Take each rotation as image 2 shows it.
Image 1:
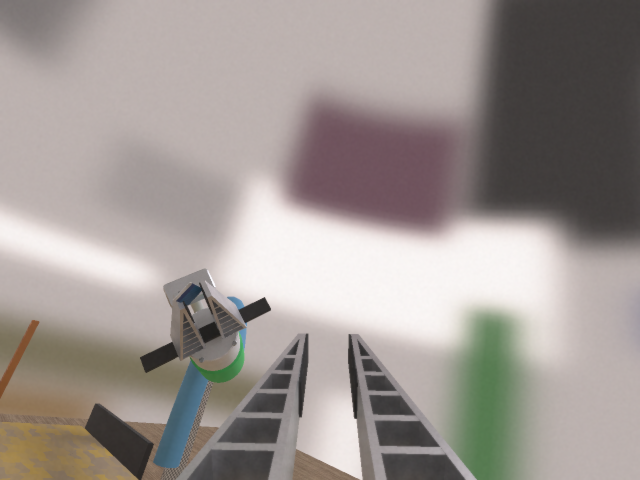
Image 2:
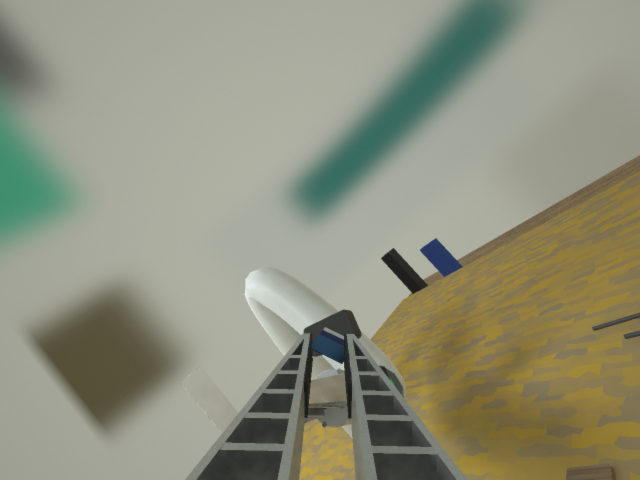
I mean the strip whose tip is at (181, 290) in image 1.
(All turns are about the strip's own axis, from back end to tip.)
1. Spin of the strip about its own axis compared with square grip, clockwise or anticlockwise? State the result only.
Clockwise
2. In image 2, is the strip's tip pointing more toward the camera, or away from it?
Away
